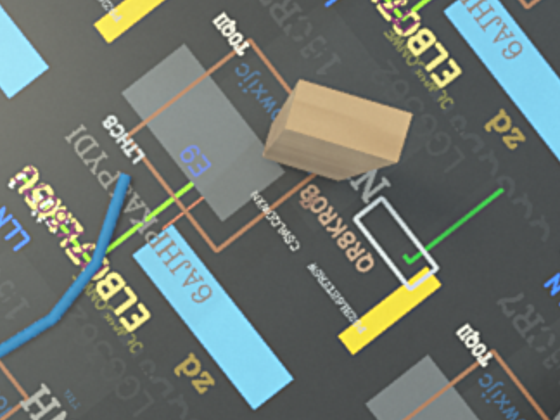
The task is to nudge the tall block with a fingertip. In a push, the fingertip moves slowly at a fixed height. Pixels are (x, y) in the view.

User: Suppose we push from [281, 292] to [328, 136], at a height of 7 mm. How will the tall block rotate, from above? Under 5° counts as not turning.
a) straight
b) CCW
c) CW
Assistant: b
